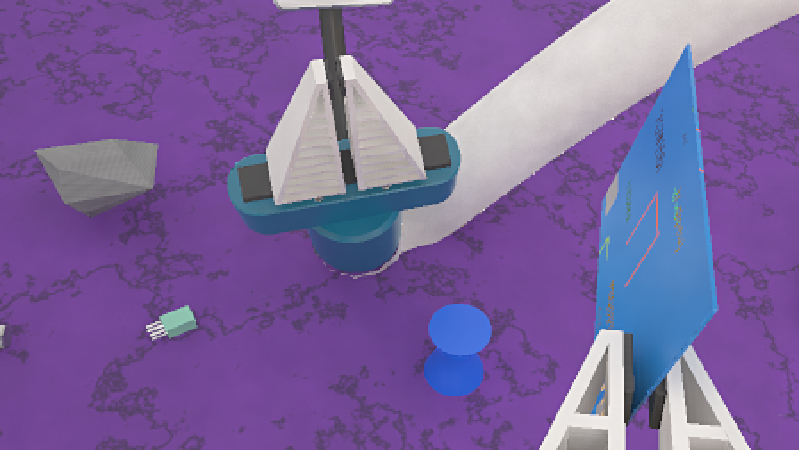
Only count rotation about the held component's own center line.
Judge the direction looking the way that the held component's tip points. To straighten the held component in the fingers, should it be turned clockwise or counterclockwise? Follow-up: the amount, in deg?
Counterclockwise, 18°
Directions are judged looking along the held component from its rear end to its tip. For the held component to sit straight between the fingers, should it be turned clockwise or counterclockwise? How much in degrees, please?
Counterclockwise, 18°
